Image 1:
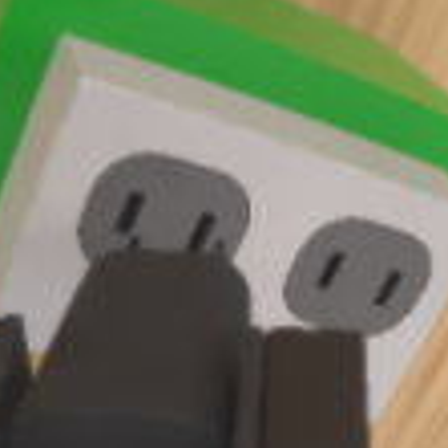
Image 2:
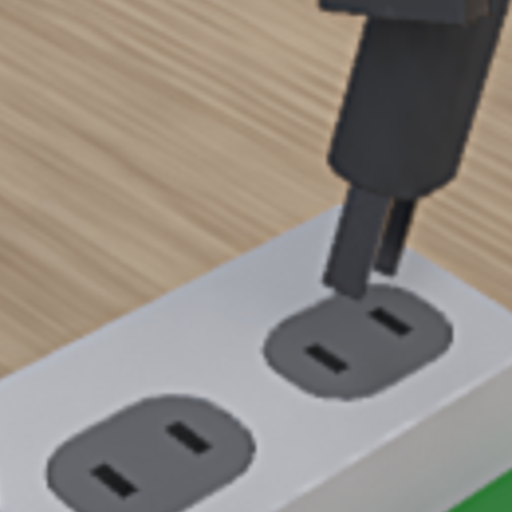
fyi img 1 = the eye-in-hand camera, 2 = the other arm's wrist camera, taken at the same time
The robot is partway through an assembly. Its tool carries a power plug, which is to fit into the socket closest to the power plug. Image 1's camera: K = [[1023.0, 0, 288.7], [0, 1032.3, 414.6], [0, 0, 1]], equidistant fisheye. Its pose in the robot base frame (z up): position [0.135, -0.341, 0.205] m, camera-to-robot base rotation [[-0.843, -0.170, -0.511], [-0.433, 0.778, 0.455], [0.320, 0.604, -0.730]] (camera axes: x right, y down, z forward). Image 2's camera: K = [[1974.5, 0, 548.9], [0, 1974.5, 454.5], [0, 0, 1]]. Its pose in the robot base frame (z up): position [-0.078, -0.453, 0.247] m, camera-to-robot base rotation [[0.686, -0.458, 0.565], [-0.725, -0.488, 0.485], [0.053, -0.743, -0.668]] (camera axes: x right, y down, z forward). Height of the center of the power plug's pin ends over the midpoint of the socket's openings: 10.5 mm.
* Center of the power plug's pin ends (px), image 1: x=179, y=256
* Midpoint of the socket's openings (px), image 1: x=165, y=223
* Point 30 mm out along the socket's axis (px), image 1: x=215, y=325
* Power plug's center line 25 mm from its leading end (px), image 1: x=158, y=325
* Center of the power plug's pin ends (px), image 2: x=358, y=281
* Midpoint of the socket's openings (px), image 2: x=358, y=339
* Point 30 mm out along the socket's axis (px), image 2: x=356, y=169
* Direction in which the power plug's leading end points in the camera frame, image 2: [-0.31, 0.86, 0.41]
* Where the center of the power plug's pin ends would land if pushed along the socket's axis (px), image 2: x=359, y=338
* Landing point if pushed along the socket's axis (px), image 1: x=163, y=224
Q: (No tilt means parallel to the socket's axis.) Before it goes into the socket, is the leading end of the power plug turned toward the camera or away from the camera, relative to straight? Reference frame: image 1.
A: away
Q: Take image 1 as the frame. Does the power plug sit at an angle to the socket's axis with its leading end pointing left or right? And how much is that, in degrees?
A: 14.6 degrees right
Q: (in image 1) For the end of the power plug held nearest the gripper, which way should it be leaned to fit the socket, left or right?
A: right
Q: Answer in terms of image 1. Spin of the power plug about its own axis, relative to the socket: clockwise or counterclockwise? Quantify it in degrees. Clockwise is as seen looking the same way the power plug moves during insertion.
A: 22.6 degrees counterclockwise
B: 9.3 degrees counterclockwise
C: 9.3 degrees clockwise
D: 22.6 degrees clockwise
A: A
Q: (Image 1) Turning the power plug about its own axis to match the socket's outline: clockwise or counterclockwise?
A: Clockwise
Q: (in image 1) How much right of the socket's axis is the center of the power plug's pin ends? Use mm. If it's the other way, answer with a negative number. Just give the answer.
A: -0.3
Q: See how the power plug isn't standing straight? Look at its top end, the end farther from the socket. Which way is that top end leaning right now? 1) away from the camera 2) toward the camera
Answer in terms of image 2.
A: 1
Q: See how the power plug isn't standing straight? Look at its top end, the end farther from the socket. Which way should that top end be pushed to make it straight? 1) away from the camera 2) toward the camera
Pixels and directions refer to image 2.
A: 2
